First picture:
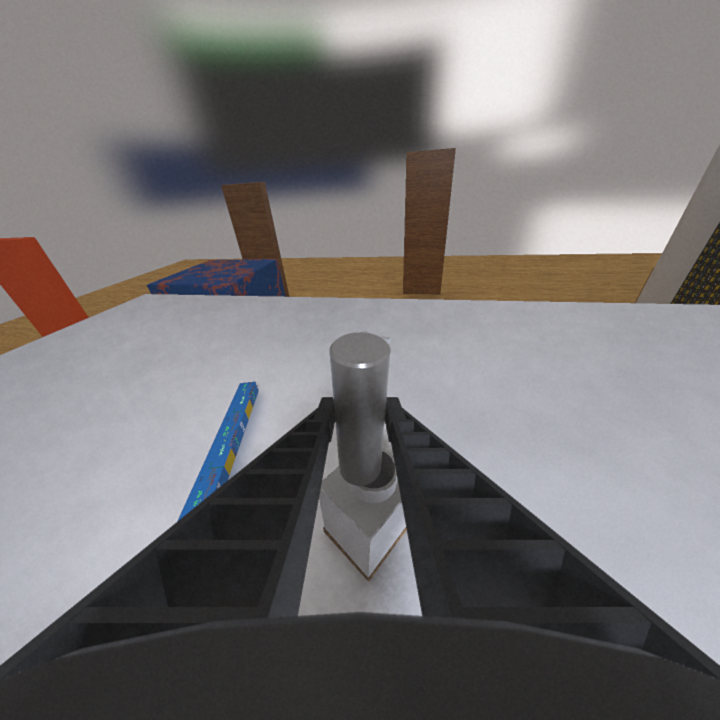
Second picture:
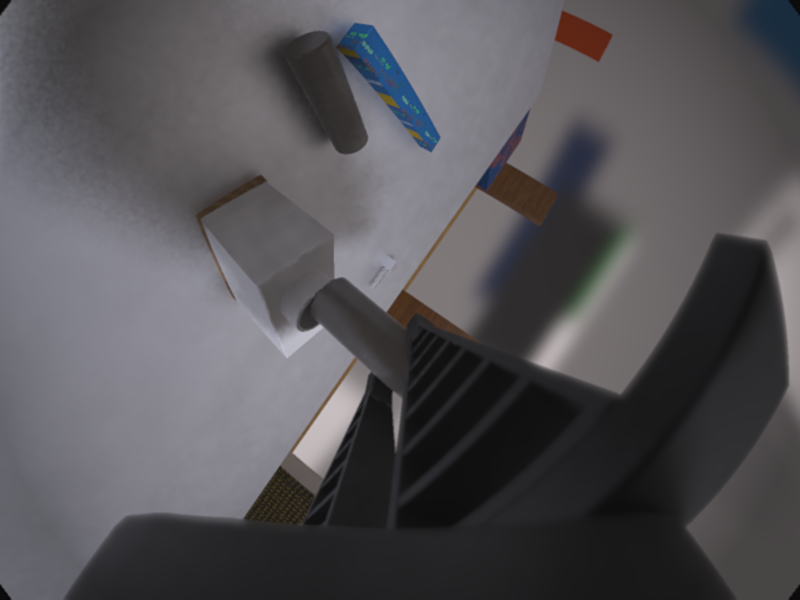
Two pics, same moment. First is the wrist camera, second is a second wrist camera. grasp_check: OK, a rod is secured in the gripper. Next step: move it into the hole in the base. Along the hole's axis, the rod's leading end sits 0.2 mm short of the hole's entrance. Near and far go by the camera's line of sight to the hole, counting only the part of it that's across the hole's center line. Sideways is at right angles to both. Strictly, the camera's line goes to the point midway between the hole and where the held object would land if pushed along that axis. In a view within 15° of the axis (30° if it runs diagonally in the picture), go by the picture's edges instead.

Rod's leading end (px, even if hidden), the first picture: [360, 466]
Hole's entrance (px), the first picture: [373, 467]
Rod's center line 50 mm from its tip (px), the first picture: [360, 402]
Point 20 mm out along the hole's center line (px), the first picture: [374, 445]
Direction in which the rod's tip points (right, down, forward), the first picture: [0.00, 0.80, 0.60]
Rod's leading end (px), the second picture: [328, 296]
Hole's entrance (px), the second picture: [319, 309]
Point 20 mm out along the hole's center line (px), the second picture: [350, 337]
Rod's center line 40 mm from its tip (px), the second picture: [395, 355]
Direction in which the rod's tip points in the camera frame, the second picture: [-0.75, -0.61, 0.25]
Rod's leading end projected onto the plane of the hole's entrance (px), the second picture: [328, 296]
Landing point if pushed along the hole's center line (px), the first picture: [360, 466]
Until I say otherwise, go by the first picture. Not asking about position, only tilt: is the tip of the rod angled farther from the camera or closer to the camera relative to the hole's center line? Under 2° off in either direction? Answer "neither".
neither
